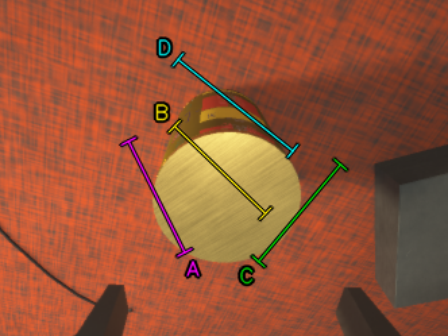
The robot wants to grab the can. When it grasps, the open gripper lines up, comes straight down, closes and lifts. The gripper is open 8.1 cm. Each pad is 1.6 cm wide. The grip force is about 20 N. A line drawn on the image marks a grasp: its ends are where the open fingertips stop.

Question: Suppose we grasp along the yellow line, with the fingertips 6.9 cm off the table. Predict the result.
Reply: It's held firmly, and lifts cleanly.
